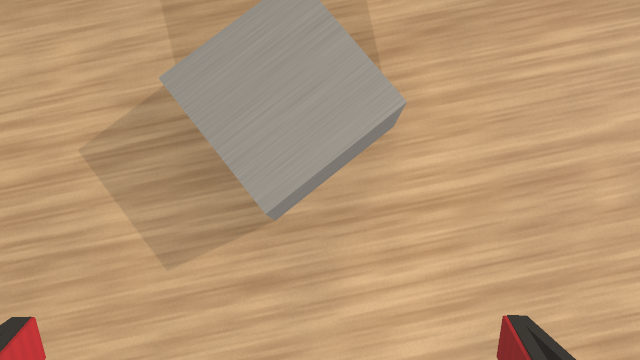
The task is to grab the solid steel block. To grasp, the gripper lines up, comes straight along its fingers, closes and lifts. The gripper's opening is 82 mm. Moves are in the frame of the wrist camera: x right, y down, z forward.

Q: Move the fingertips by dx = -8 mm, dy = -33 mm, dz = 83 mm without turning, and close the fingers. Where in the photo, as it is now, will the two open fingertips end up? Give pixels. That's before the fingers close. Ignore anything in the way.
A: (153, 166) and (387, 164)

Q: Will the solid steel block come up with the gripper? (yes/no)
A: no
